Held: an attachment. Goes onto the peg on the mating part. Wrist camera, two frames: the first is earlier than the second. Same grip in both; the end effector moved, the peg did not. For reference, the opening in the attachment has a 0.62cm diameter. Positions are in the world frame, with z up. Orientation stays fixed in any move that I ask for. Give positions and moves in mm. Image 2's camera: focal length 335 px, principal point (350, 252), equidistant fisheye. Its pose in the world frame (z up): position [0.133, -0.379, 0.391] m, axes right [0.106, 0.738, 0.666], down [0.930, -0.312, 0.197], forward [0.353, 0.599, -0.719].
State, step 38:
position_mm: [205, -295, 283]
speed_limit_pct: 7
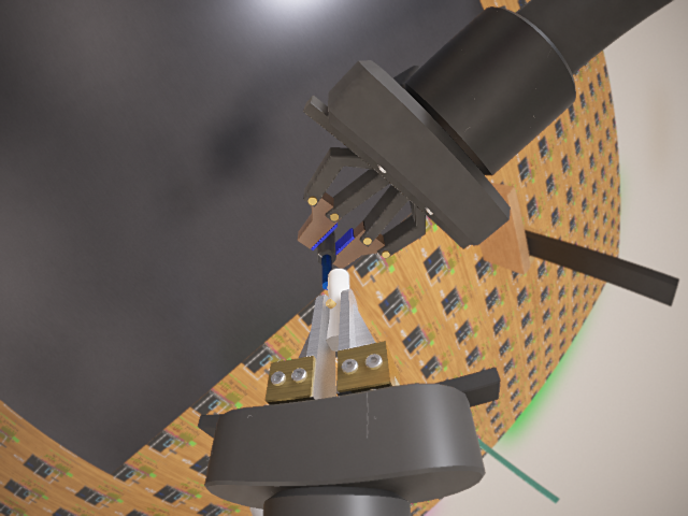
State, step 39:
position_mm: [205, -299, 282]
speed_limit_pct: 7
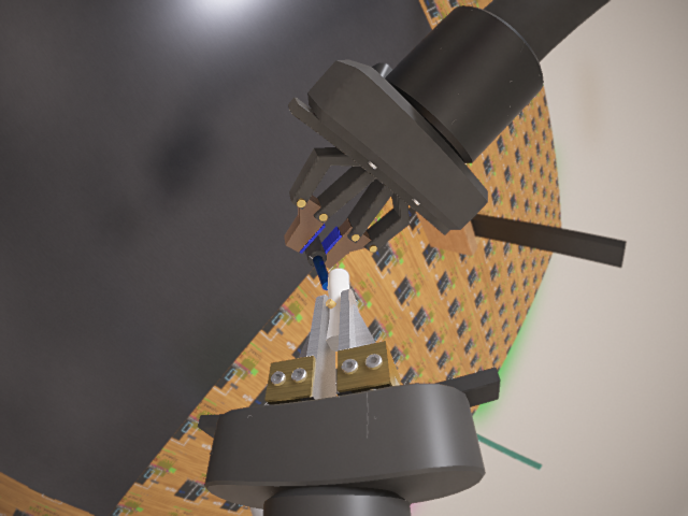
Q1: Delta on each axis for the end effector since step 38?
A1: [0, -4, -1]
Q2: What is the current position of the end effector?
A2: [205, -299, 282]
